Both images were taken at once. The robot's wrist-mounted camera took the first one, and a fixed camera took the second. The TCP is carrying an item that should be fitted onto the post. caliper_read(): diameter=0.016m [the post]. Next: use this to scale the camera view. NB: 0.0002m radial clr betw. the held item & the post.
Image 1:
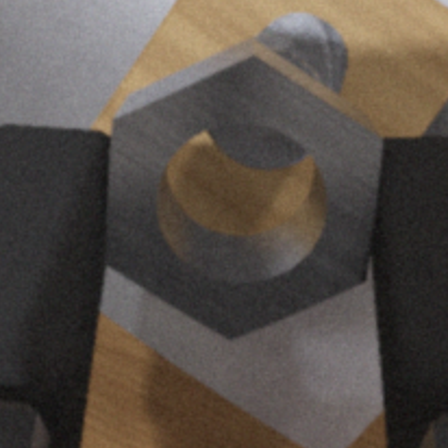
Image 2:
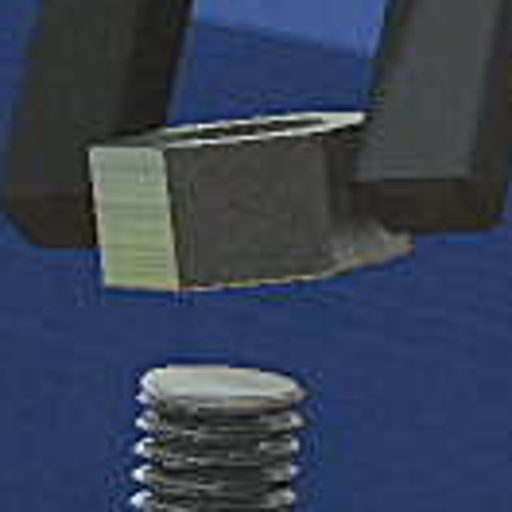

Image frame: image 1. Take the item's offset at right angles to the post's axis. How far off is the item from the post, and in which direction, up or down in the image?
4 mm down
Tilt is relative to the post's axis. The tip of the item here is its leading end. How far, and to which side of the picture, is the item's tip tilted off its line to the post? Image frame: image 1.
11° to the left
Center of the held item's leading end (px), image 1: (240, 167)
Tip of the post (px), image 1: (264, 111)
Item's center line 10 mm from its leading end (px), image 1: (241, 194)
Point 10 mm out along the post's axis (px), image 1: (250, 131)
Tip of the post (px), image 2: (221, 380)
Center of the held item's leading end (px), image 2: (257, 270)
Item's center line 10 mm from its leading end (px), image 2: (246, 167)
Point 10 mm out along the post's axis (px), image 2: (228, 277)
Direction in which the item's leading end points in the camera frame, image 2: [0.10, 0.99, 0.12]
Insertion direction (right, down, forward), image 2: [-0.08, 0.98, 0.18]
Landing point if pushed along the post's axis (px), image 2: (250, 376)
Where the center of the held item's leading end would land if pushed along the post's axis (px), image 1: (256, 143)
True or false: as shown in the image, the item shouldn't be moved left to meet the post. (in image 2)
False
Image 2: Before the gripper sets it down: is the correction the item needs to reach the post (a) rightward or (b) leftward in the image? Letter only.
b
